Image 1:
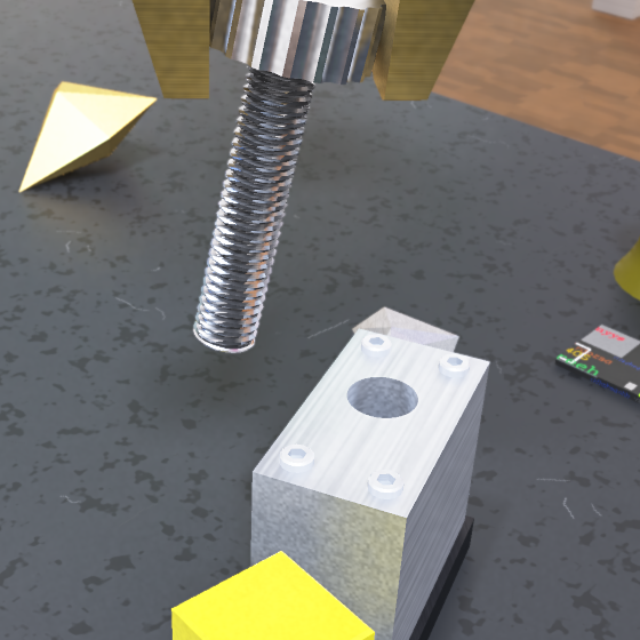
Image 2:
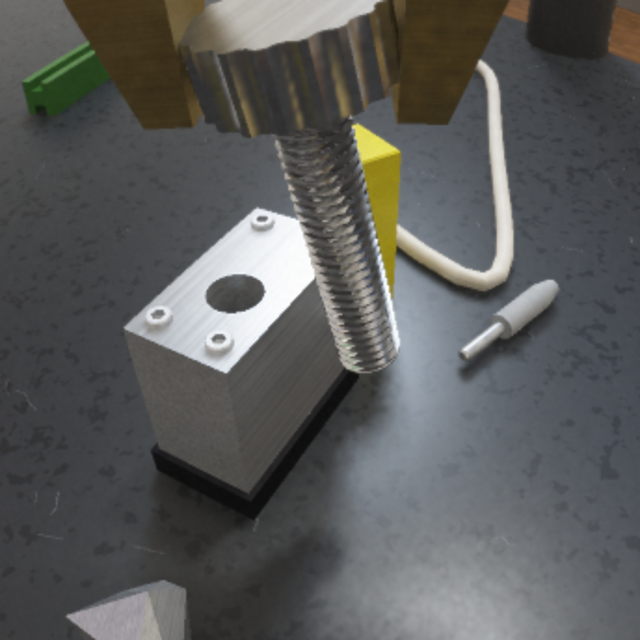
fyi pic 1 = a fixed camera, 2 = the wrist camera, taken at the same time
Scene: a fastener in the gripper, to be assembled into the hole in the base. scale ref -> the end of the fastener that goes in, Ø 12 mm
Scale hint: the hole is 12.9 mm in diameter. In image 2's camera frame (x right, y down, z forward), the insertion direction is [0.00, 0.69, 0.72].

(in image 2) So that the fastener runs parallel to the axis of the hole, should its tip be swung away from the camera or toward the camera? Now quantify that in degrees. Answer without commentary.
Toward, 1.4 deg
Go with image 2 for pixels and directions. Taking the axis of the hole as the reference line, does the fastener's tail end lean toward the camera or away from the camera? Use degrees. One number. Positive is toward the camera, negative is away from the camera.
1.4
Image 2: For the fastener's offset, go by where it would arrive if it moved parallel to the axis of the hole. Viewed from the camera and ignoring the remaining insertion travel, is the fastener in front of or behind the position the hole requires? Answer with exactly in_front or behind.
in_front
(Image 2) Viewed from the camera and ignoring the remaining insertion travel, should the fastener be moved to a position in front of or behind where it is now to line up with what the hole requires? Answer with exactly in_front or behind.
behind
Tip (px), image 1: (223, 338)
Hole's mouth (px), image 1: (382, 397)
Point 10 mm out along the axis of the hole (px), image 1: (387, 350)
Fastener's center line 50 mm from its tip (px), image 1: (280, 82)
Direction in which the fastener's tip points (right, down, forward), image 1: [-0.23, 0.83, 0.50]
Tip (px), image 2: (369, 351)
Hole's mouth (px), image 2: (235, 293)
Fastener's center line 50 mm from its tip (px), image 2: (309, 115)
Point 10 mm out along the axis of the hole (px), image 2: (230, 254)
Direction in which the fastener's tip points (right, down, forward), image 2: [0.19, 0.65, 0.74]
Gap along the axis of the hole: 1.2 mm
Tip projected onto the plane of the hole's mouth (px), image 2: (368, 356)
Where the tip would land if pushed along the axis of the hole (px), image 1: (223, 343)
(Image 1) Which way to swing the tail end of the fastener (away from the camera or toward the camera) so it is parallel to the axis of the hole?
Toward
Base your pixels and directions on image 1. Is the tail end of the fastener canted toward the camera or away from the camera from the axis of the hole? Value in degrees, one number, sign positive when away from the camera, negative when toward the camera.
3.8
